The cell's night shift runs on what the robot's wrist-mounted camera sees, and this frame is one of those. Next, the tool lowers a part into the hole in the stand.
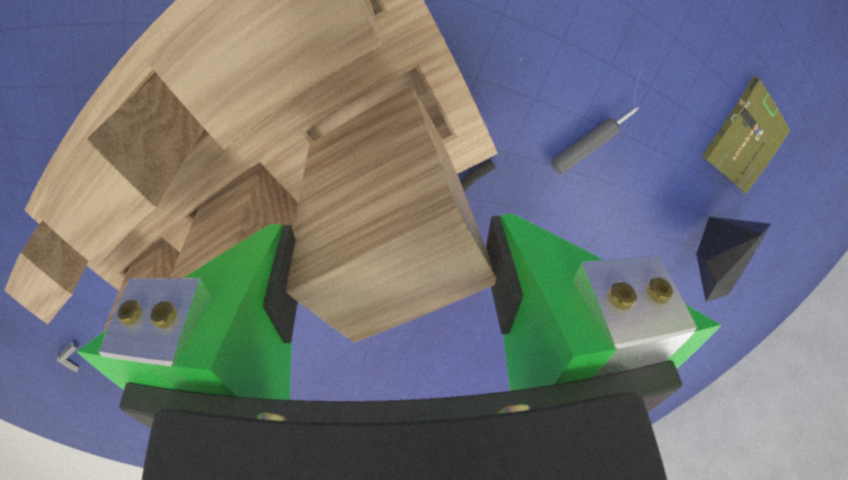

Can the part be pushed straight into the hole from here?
Yes. It's lined up and straight, so slide it straight in.

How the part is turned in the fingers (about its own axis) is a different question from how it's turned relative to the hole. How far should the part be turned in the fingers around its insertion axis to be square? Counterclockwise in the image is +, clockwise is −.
-27°

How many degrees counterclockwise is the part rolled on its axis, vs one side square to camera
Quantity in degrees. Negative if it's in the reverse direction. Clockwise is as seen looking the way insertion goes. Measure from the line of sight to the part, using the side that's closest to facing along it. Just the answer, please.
25

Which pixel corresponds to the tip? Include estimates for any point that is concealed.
x=377, y=142

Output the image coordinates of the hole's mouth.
x=380, y=133

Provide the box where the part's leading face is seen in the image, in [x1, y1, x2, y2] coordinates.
[309, 85, 444, 193]

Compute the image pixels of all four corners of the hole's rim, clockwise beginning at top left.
x=305, y=132, x=416, y=68, x=453, y=136, x=351, y=190

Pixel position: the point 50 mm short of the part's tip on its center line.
x=389, y=241

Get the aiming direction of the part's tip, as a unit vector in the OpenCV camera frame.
[-0.15, -0.67, 0.72]

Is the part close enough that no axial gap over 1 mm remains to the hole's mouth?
No

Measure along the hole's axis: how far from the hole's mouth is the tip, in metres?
0.0056 m

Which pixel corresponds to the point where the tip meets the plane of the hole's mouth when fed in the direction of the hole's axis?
x=376, y=135

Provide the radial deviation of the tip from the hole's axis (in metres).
0.0016 m
